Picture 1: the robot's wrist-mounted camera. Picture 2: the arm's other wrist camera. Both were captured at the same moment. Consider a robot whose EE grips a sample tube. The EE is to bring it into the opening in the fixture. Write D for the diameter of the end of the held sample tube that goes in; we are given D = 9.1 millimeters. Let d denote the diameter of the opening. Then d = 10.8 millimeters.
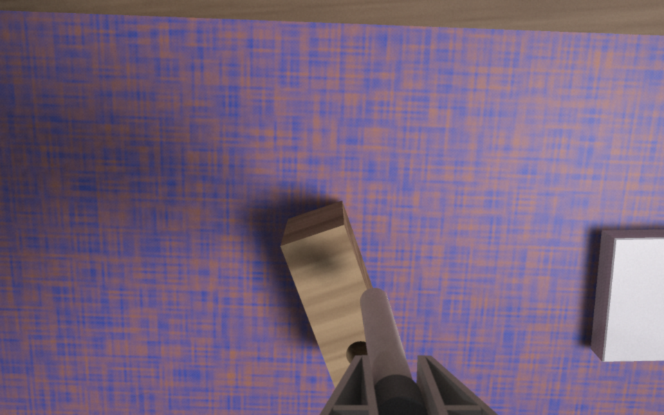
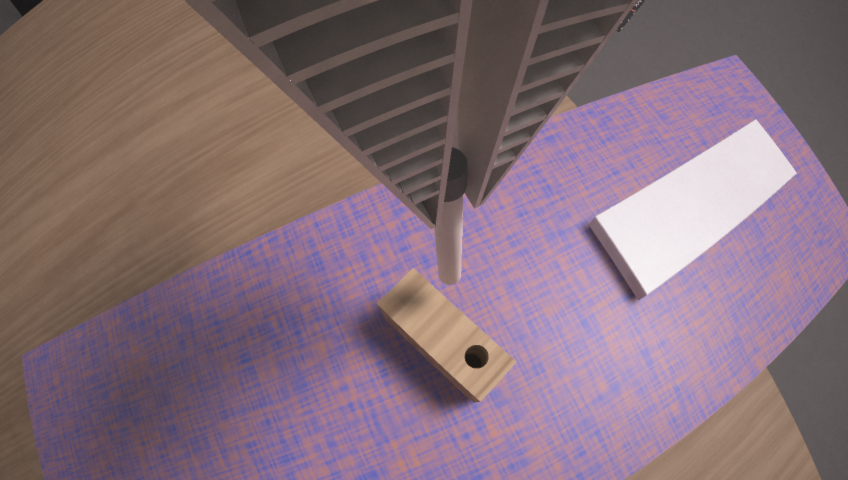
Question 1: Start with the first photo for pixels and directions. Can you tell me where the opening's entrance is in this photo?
(360, 354)
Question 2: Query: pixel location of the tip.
(373, 300)
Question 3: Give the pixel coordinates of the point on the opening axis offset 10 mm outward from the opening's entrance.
(361, 367)
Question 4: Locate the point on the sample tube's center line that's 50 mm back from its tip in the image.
(388, 366)
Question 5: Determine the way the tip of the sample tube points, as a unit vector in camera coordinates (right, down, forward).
[0.00, -0.16, 0.99]
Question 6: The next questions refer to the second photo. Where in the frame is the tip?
(449, 275)
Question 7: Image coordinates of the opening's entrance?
(476, 356)
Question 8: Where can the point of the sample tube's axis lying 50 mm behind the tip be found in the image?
(447, 214)
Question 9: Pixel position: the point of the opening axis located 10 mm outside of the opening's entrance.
(478, 353)
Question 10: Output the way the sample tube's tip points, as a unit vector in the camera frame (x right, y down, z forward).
[0.07, 0.44, 0.89]
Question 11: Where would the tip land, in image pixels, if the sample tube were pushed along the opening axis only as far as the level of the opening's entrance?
(448, 292)
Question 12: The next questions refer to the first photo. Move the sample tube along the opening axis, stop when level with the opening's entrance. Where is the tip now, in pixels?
(369, 272)
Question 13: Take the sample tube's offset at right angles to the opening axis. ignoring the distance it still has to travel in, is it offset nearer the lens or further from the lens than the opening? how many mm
nearer the lens, 32 mm
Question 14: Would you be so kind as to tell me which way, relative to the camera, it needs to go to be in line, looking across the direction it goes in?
Away from the camera
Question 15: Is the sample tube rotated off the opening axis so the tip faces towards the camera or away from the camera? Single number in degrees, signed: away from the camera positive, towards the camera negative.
5
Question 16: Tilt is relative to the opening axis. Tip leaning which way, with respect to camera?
Away from the camera.
